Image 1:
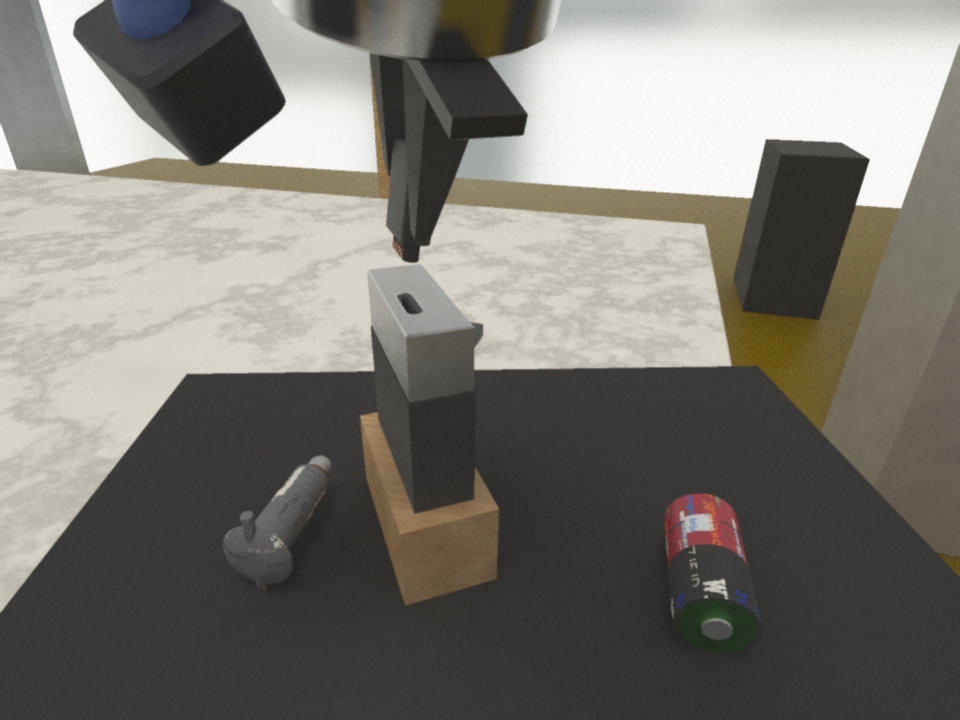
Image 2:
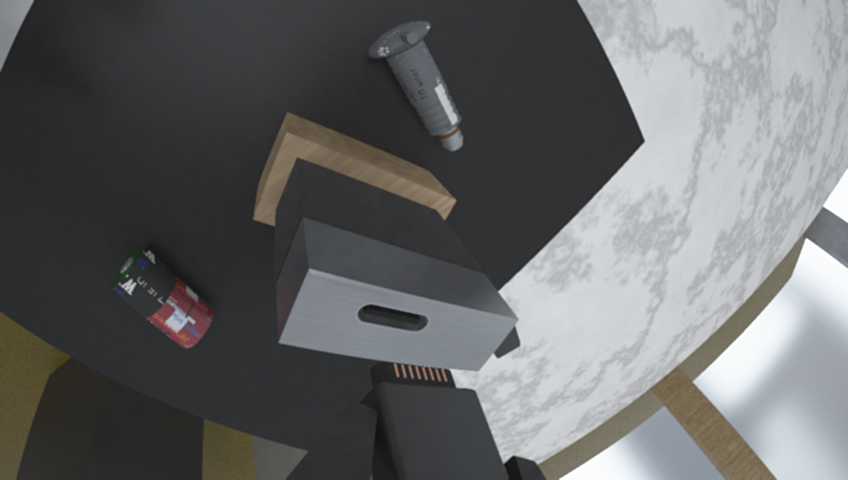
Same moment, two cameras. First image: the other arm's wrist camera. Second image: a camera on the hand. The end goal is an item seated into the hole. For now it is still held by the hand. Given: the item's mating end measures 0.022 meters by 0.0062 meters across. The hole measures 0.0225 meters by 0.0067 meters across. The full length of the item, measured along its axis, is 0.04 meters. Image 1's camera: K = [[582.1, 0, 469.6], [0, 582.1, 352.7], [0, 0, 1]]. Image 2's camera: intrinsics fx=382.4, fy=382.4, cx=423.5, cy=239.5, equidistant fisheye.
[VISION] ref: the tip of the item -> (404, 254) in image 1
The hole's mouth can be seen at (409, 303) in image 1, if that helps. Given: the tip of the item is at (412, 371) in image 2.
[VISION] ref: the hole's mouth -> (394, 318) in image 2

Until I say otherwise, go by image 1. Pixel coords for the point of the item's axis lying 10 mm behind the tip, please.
(407, 228)

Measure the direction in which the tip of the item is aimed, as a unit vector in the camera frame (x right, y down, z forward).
[-0.15, 0.90, 0.42]

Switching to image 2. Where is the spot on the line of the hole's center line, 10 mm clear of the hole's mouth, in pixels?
(404, 343)

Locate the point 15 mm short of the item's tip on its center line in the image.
(428, 428)

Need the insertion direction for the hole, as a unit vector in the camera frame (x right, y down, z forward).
[-0.32, -0.50, 0.80]

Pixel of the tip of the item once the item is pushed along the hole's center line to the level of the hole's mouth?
(388, 313)

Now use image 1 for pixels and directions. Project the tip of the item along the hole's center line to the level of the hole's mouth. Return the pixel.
(407, 306)

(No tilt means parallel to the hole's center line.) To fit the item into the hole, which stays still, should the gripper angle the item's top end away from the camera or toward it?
Angle the top end 2 degrees toward the camera.

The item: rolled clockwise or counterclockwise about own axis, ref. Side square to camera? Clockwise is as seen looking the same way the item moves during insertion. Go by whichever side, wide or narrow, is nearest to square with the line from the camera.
Counterclockwise

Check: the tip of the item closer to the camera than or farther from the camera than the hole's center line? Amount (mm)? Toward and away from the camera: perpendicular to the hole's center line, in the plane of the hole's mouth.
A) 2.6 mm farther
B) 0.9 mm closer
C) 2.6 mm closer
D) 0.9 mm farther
C

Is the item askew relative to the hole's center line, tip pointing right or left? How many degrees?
9° left

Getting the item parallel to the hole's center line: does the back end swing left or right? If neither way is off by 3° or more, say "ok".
Left

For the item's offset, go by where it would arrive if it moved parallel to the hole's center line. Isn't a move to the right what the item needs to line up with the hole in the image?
Yes

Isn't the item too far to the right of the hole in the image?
No

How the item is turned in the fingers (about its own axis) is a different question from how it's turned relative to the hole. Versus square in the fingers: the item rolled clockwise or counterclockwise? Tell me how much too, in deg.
4° clockwise

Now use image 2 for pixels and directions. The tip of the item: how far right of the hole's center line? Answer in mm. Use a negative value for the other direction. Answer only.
-0.8

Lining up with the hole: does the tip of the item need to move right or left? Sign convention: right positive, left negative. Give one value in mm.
0.8
